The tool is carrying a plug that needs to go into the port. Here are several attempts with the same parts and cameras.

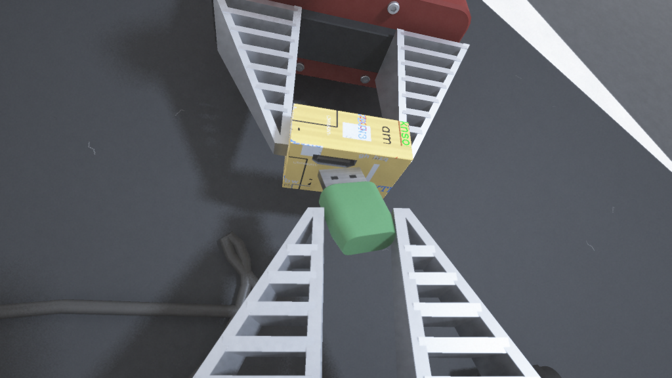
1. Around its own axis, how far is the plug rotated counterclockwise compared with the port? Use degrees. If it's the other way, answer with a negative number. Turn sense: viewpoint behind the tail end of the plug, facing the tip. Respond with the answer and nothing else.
-1
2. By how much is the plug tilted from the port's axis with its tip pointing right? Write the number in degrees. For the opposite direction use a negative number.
-18

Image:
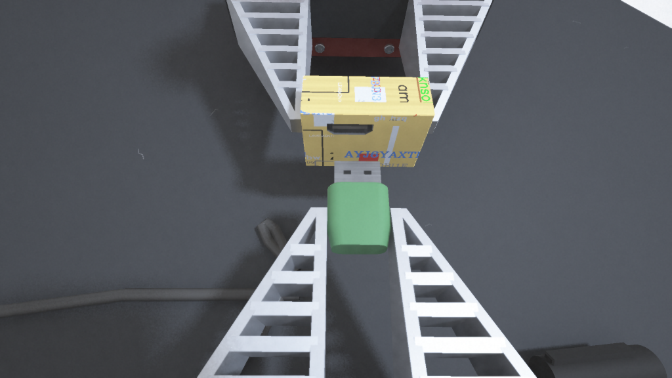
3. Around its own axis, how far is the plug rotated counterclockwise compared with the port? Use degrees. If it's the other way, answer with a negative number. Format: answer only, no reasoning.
0
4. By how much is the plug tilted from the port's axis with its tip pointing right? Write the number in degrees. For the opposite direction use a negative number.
0

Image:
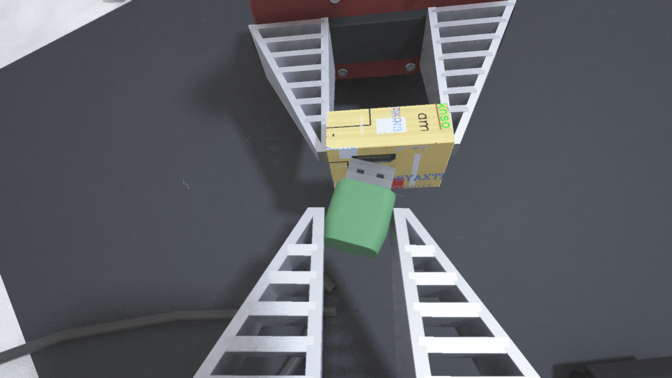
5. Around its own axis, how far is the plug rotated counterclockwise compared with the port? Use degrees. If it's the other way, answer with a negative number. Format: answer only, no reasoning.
-4
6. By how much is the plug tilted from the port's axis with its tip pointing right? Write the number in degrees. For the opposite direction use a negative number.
16

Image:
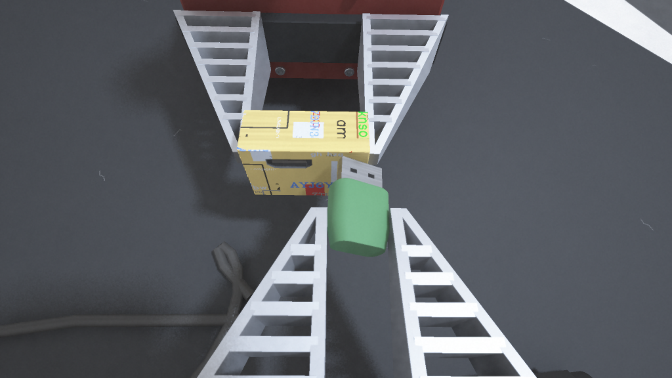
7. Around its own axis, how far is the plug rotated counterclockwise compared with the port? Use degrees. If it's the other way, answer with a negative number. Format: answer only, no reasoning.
-25
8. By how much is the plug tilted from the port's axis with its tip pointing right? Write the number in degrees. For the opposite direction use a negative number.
2

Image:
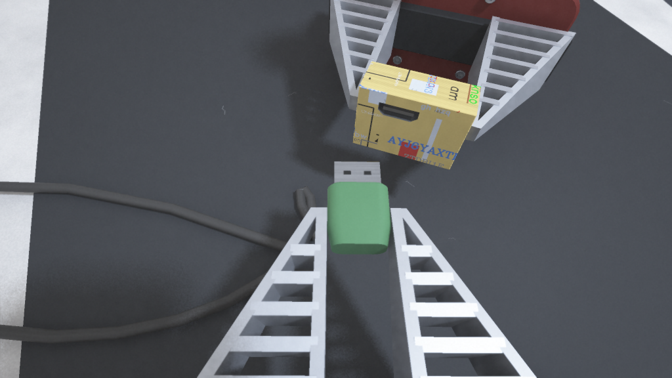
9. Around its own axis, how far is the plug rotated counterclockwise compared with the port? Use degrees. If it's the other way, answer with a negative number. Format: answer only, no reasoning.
0
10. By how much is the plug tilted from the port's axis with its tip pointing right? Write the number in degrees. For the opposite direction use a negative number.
-20
